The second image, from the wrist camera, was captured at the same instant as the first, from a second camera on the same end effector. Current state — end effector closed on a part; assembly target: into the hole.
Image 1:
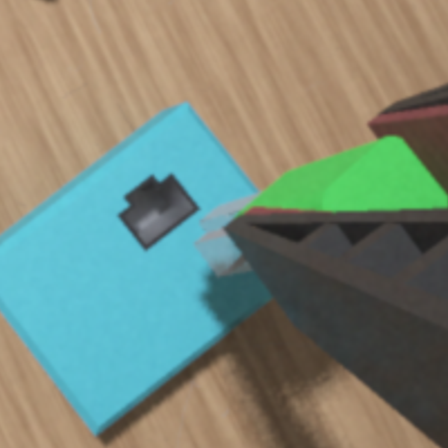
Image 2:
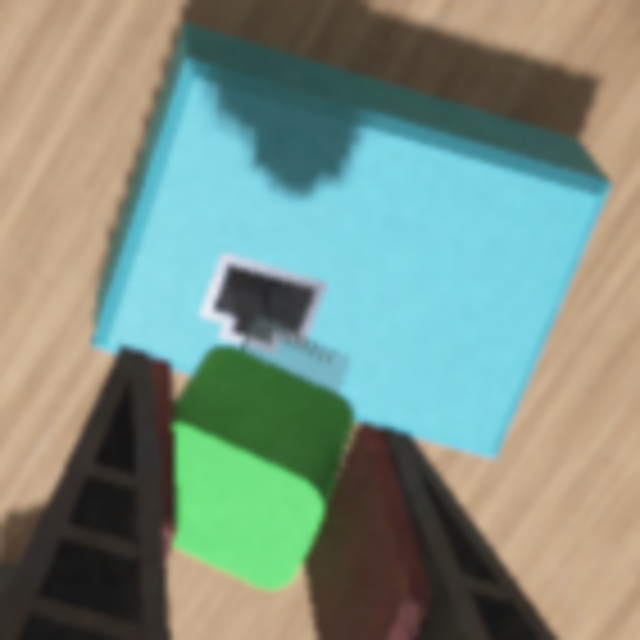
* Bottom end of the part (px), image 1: (227, 240)
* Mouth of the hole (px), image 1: (158, 212)
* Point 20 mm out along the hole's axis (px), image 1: (193, 213)
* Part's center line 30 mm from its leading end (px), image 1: (357, 209)
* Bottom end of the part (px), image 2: (295, 359)
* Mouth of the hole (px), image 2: (263, 299)
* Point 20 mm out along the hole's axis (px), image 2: (274, 372)
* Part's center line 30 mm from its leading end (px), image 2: (235, 482)
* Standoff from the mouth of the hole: 27 mm
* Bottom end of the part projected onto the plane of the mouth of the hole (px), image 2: (277, 263)
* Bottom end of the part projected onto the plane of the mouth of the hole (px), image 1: (175, 233)
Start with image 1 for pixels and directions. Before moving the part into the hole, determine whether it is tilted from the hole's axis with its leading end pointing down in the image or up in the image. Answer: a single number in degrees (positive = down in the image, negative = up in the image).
+12
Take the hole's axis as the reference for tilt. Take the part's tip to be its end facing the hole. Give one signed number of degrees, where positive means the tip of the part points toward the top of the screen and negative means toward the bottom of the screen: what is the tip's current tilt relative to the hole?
-12
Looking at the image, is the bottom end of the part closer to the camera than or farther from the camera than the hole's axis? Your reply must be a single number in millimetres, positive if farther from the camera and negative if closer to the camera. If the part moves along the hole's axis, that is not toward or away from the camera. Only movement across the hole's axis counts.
+4
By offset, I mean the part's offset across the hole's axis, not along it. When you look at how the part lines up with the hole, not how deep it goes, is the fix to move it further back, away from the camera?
No
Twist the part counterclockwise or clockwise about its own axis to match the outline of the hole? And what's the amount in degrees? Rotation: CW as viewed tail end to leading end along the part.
Counterclockwise, 2 degrees
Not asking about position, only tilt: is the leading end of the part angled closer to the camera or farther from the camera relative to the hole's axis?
Closer
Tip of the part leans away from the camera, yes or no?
No
